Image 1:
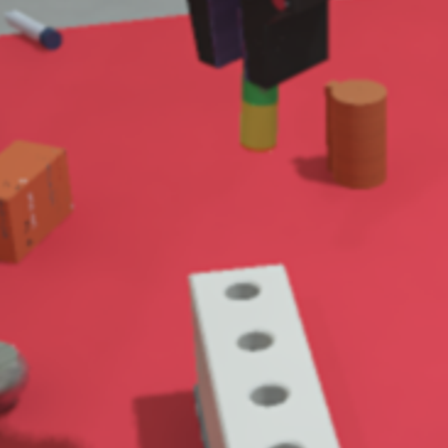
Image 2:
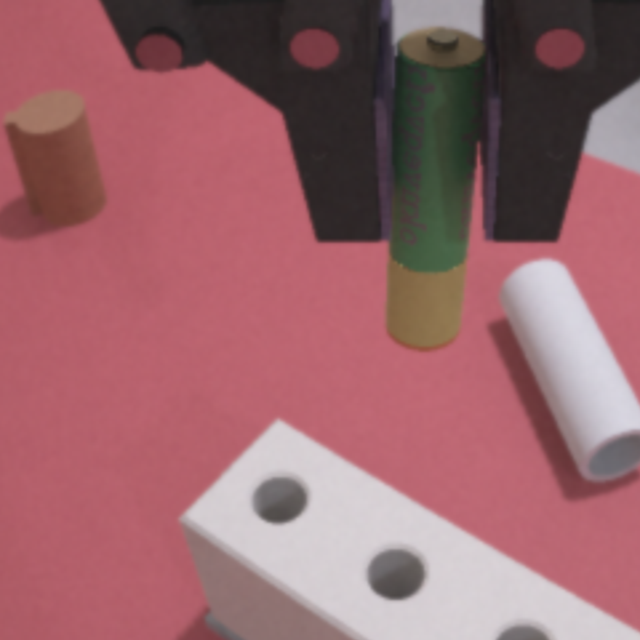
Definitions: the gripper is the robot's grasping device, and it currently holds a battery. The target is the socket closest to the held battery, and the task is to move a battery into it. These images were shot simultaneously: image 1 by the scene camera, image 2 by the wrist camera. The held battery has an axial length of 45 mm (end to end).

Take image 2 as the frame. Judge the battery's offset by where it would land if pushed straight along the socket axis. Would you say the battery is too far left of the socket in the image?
No
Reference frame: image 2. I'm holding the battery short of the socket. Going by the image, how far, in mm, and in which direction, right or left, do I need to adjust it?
4.2 mm, left
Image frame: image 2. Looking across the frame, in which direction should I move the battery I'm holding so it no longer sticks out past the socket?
To the left.
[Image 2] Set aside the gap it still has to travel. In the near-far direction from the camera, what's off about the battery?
It's too far from the camera.
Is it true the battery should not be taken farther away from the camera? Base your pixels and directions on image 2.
Yes
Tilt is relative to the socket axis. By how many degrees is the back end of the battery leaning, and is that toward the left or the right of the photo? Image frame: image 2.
2.0°, toward the right.
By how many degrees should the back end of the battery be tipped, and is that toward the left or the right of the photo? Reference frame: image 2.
2.0°, toward the left.
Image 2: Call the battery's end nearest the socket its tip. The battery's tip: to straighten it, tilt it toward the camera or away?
Away, by 4.3°.
